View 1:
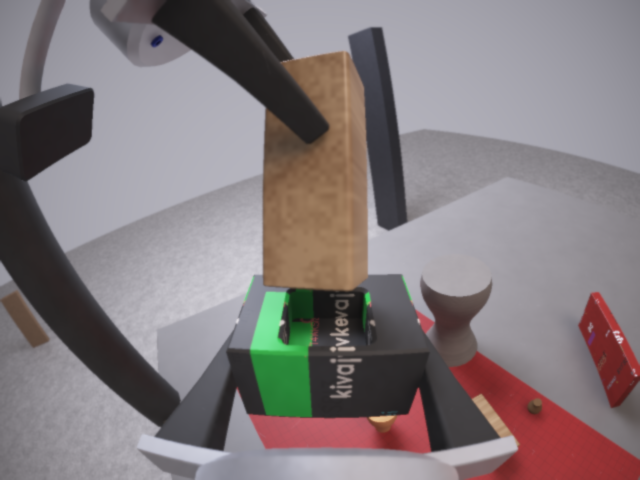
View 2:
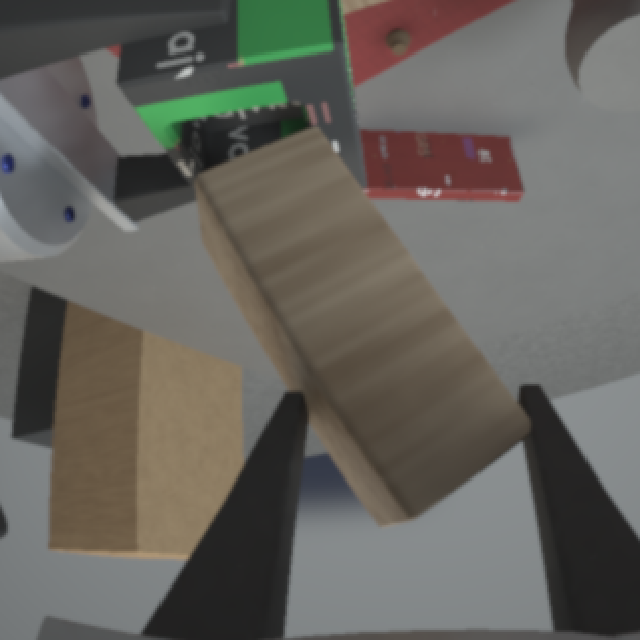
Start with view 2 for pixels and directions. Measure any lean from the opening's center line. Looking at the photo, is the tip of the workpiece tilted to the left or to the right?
To the left.
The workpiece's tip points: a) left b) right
a
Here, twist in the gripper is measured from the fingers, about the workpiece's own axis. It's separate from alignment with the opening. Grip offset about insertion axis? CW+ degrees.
+17°
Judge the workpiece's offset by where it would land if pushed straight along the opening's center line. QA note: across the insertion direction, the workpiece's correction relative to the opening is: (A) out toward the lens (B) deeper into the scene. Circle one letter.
B
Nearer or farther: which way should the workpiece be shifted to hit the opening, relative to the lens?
Farther
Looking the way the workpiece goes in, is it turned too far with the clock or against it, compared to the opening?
With it
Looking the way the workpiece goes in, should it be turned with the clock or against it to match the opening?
Against it
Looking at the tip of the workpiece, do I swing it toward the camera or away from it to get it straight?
Toward
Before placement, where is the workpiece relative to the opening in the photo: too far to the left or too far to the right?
It's too far to the right.
